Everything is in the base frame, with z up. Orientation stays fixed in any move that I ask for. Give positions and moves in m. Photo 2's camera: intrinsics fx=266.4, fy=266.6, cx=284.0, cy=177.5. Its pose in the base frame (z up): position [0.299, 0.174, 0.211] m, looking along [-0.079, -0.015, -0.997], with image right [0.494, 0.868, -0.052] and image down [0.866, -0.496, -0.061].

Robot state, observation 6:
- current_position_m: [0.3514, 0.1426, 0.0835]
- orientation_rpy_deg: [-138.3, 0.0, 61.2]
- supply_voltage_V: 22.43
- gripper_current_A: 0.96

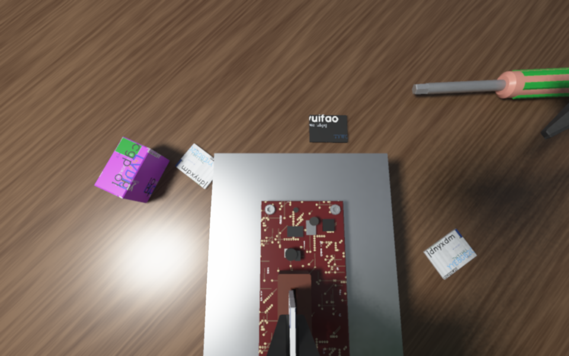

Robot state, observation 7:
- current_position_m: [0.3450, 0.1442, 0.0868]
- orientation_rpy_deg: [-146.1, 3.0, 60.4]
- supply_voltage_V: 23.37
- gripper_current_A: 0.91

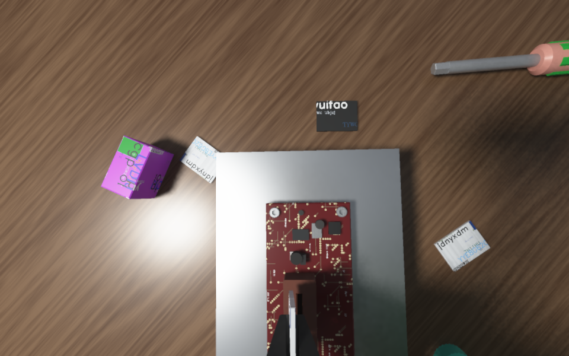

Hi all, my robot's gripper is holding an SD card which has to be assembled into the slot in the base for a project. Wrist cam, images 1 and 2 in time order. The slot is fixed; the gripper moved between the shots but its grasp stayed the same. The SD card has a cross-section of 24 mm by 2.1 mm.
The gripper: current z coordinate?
0.0868 m

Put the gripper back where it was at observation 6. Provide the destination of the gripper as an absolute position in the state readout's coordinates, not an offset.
[0.3514, 0.1426, 0.0835]

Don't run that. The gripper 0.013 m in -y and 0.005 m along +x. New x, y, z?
[0.3500, 0.1312, 0.0868]
